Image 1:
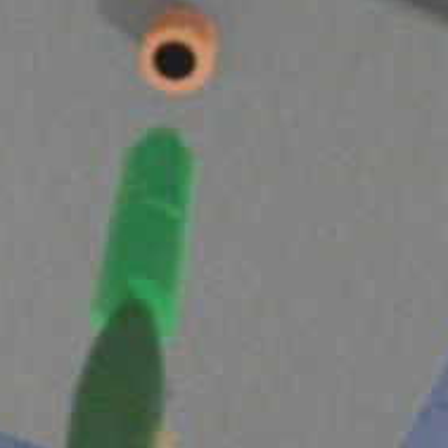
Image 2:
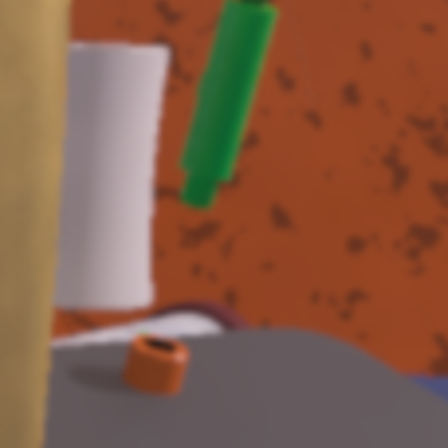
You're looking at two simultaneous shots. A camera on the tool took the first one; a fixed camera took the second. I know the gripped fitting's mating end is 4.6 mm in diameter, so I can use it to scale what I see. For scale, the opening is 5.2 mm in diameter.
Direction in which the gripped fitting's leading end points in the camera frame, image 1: [0.03, -0.37, 0.93]
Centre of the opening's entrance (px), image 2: [160, 344]
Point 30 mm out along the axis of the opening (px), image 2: [212, 139]
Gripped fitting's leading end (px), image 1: [162, 143]
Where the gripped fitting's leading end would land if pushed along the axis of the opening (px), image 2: [160, 341]
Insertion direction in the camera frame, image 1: [0.07, -0.36, 0.93]
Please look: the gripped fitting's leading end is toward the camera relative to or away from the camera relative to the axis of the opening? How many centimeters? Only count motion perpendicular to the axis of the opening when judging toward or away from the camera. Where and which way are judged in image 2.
Away, 0.15 cm
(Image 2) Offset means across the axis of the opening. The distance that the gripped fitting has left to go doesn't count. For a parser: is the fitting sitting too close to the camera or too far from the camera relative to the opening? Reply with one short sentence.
It is too far from the camera.
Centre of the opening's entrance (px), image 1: [174, 60]
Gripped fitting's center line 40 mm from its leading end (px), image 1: [117, 412]
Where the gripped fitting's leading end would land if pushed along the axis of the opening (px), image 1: [186, 56]
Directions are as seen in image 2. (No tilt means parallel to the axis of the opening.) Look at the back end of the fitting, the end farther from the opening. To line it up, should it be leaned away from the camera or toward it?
Toward it
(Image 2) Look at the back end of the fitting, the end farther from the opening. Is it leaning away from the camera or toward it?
Away
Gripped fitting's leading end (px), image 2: [195, 204]
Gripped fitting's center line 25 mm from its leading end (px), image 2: [245, 26]
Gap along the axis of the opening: 2.03 cm
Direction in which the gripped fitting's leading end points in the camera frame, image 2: [-0.26, 0.91, 0.33]
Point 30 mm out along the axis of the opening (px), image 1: [135, 199]
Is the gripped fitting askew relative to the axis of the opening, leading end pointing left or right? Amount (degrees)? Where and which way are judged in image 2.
Left, 1°
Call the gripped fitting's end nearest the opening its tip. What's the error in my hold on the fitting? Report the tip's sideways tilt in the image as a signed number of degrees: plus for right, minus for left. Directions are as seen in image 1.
-3°
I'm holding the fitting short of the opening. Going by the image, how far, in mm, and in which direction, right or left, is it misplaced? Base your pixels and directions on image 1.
1.1 mm, right
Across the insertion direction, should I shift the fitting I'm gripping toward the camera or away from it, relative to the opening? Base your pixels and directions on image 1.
I should shift it away from the camera.
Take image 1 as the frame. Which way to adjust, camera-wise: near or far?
Far.
